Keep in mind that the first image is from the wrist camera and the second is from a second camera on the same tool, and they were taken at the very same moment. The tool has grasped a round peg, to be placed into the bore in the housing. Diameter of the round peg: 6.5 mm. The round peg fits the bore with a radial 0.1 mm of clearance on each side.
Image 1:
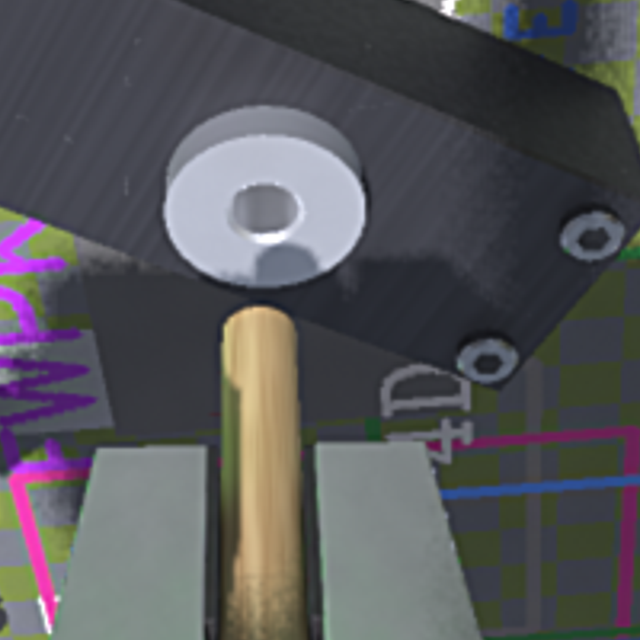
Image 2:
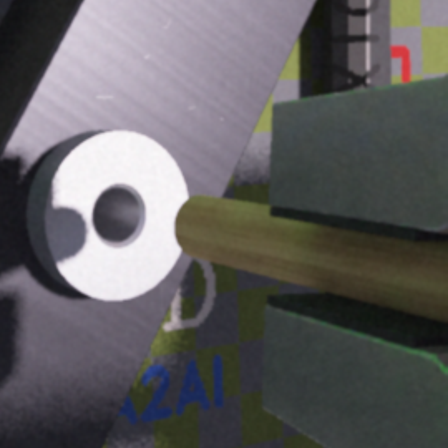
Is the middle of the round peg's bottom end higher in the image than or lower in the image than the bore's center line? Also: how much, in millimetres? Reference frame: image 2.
higher, 0.7 mm
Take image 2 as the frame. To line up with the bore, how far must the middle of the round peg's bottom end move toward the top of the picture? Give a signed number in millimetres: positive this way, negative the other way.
-0.7
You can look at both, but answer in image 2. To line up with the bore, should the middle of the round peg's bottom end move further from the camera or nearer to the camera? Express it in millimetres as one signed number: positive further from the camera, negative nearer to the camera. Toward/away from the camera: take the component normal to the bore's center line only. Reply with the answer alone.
0.5
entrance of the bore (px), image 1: (265, 213)
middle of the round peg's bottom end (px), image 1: (259, 327)
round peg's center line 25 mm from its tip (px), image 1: (263, 578)
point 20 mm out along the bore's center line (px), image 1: (269, 371)
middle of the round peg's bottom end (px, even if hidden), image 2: (194, 225)
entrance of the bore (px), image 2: (119, 215)
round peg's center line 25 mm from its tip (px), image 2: (395, 267)
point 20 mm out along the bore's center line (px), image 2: (233, 240)
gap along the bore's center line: 14.5 mm
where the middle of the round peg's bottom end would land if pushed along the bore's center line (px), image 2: (116, 208)
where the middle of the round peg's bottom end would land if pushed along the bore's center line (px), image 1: (257, 216)
